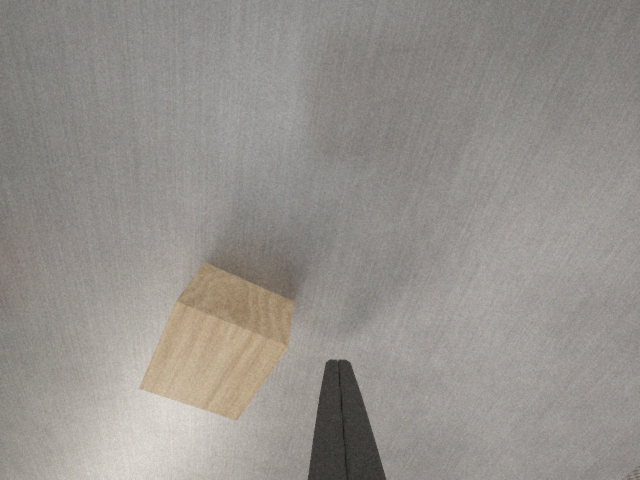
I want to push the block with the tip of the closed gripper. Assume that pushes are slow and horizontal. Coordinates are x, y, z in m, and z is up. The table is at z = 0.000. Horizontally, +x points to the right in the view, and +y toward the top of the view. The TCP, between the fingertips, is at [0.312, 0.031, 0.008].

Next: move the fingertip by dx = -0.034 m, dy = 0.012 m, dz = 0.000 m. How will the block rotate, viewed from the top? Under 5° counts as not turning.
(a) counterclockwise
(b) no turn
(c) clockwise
b

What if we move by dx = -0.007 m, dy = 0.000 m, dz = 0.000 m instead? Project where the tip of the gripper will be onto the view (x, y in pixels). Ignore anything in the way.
[321, 362]

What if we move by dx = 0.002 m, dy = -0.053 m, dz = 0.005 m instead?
[339, 450]
